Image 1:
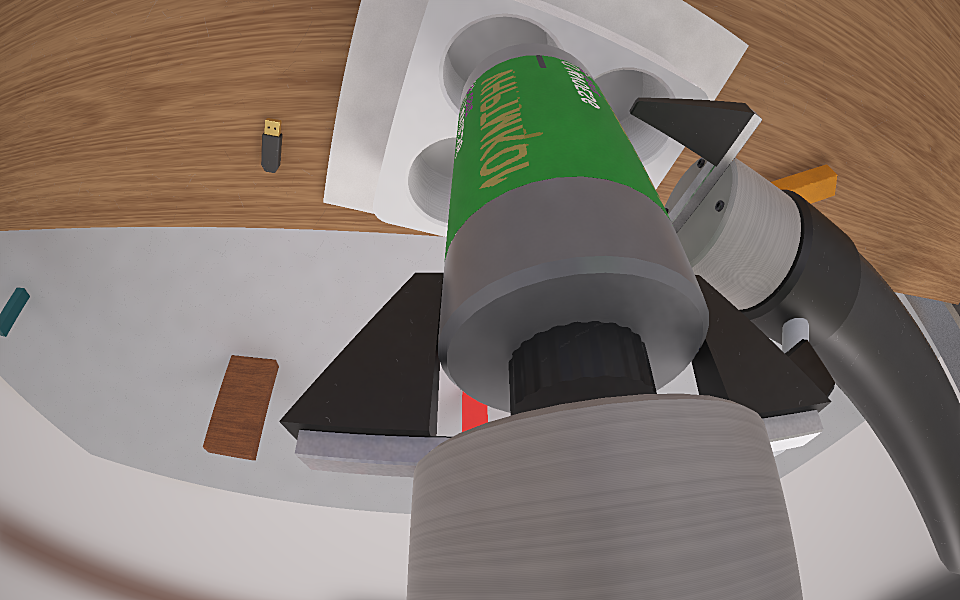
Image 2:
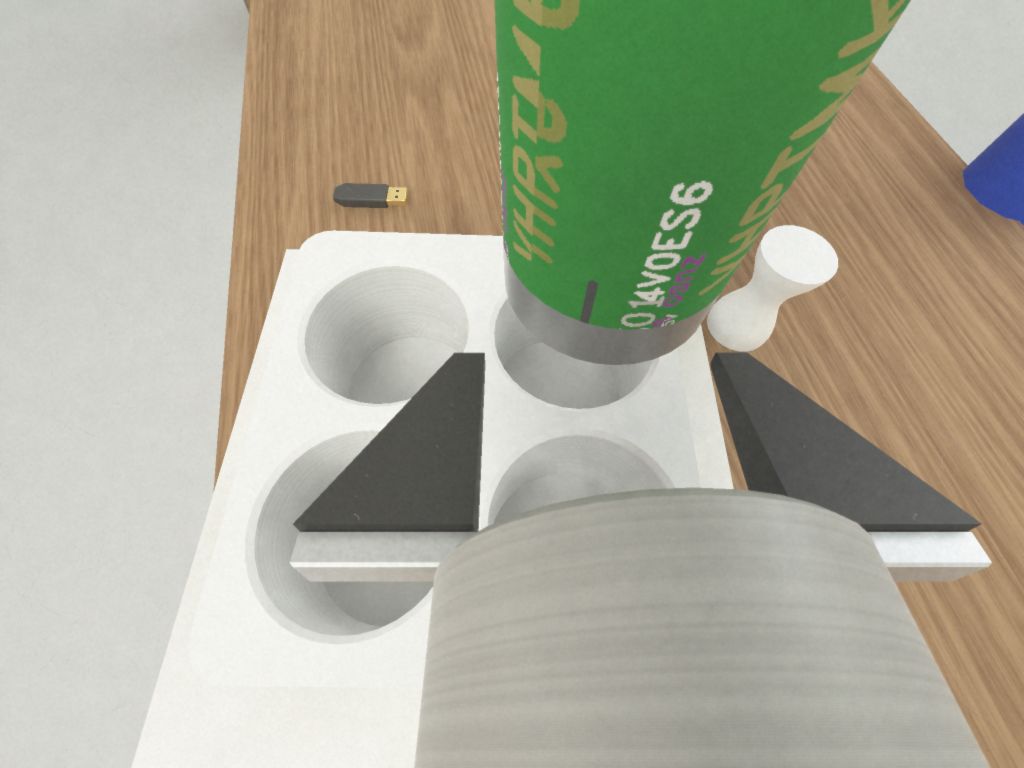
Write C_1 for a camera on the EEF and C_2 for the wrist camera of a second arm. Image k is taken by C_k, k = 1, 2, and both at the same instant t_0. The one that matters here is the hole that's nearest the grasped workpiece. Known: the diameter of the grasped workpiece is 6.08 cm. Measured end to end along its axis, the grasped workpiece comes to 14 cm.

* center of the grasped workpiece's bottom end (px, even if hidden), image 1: [530, 106]
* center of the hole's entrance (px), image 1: [504, 75]
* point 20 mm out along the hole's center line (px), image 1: [507, 88]
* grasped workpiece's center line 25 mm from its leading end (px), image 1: [536, 132]
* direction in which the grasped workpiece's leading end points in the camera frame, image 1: [0.00, -0.77, 0.64]
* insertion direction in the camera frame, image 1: [-0.03, -0.75, 0.66]
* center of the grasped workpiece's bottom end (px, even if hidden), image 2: [605, 280]
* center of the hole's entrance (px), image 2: [575, 332]
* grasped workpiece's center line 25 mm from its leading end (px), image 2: [622, 215]
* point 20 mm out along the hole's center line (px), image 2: [583, 301]
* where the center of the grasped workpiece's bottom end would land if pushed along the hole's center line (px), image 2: [581, 350]
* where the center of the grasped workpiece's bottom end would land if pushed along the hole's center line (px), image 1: [520, 77]
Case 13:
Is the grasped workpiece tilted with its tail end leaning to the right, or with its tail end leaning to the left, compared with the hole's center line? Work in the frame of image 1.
left
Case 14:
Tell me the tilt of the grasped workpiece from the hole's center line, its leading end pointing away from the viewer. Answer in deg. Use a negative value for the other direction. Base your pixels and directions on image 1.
-1
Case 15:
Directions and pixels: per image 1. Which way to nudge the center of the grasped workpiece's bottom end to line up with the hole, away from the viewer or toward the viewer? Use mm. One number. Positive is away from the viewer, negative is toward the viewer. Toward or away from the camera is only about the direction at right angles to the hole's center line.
-3.1
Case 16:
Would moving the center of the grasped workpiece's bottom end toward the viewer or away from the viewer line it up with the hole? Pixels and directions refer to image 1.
toward
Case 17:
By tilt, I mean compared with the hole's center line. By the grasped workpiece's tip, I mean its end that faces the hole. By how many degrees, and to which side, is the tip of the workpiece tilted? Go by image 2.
2° to the right
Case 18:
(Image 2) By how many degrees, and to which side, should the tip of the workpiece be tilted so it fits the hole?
2° to the left
